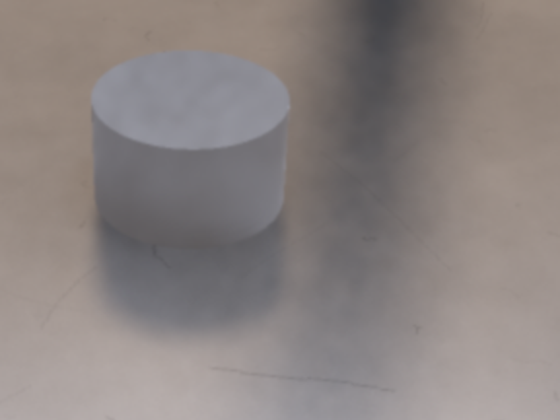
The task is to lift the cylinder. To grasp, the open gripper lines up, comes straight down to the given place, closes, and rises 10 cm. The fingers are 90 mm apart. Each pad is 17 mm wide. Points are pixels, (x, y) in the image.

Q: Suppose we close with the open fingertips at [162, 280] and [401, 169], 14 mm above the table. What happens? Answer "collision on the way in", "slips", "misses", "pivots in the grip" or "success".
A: misses
